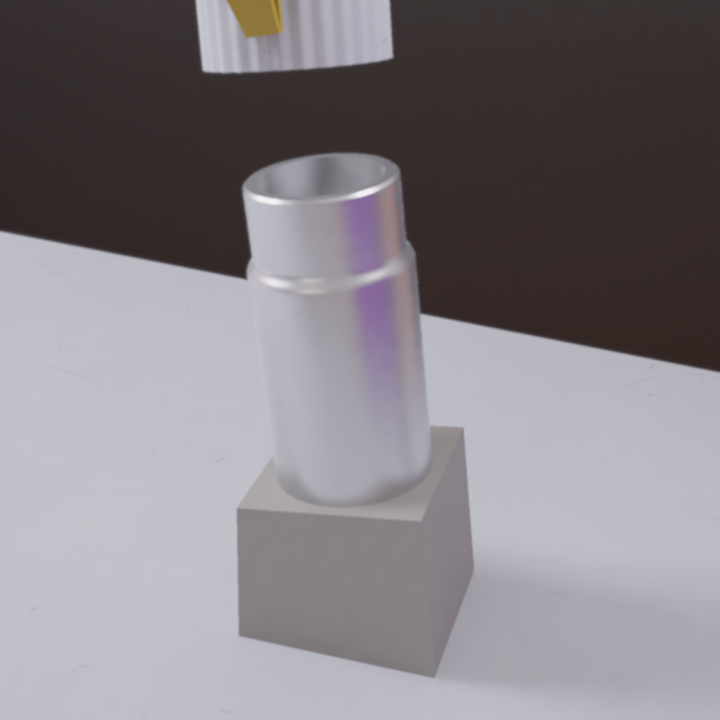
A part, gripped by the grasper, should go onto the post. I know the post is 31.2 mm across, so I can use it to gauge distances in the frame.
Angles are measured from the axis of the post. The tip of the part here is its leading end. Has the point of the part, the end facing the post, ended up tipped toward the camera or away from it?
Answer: Toward the camera
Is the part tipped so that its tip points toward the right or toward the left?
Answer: Its tip points toward the left.
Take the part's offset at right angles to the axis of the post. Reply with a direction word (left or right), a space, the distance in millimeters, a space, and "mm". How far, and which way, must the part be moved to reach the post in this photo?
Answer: right 1.8 mm
